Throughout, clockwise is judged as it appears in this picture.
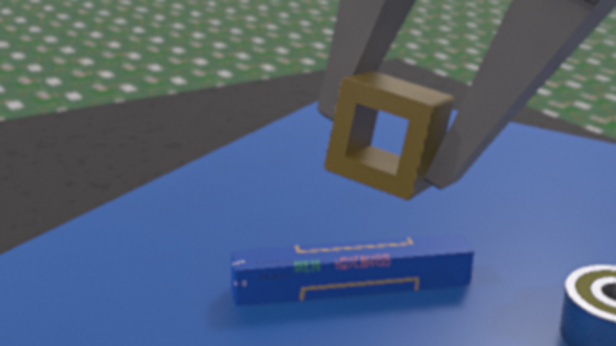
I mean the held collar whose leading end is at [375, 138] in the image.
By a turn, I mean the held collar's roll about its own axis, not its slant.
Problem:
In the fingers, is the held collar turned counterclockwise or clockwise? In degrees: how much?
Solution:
counterclockwise, 13.0 degrees
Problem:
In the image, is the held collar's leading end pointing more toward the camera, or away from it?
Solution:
toward
